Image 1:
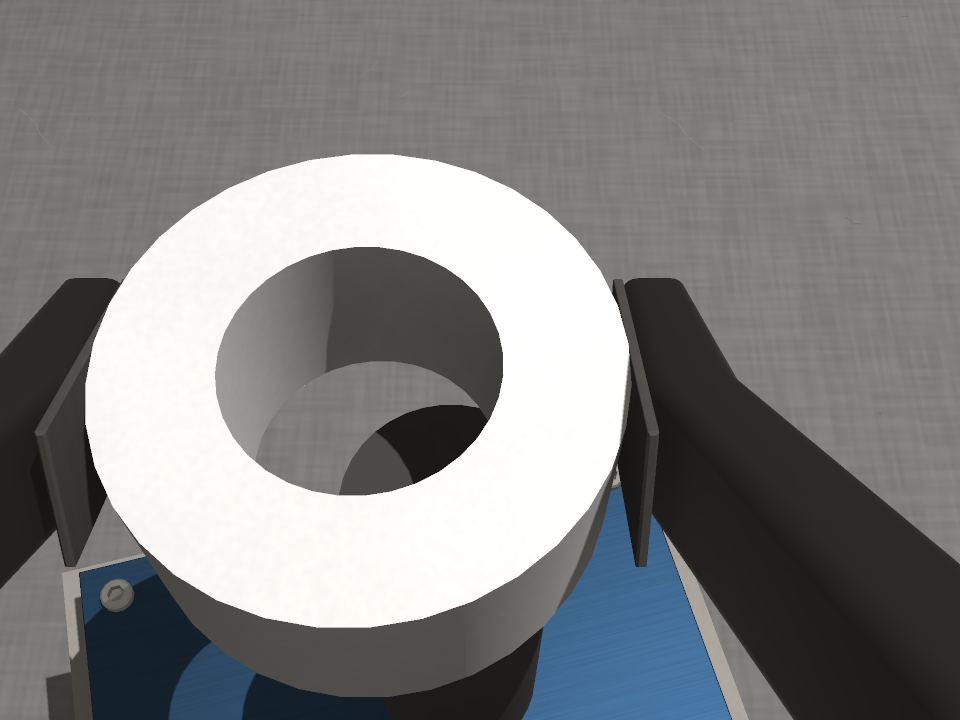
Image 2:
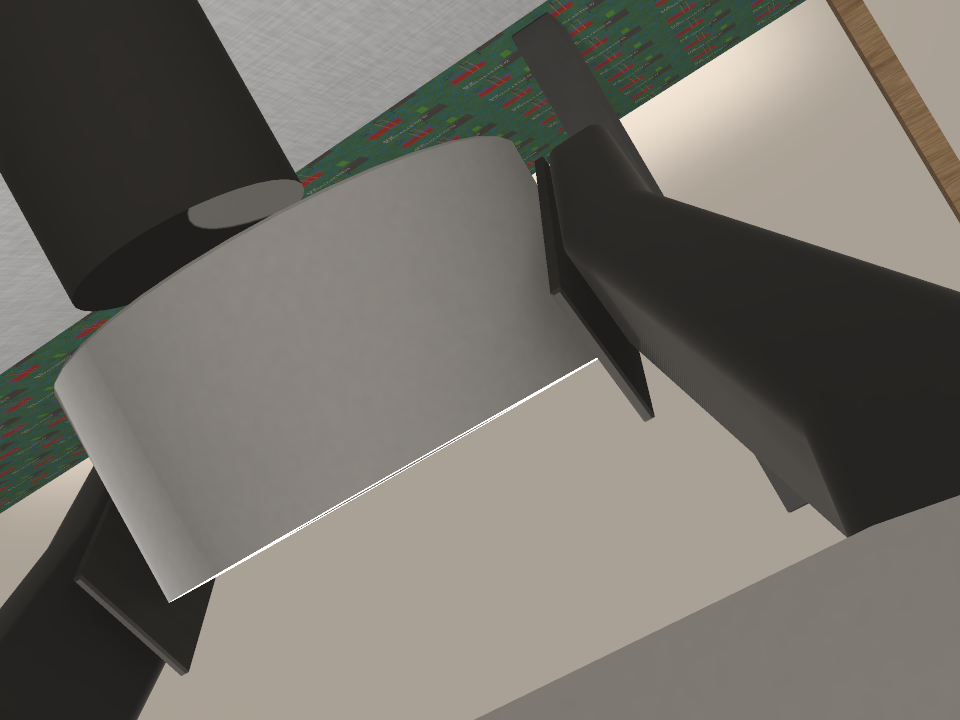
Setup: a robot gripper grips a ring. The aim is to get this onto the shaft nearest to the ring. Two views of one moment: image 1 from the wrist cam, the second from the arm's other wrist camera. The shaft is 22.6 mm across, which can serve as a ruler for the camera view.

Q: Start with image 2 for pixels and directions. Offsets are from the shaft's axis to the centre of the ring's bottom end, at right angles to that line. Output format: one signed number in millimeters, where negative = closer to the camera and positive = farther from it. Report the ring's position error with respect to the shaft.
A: -2.1
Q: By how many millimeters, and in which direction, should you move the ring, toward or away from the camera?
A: 2.1 mm away from the camera
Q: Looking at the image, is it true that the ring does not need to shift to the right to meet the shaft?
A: Yes
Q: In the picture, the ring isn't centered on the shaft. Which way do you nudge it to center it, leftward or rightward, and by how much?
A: Leftward, 6.6 mm
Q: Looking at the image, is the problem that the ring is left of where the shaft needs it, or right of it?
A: It's right of it.
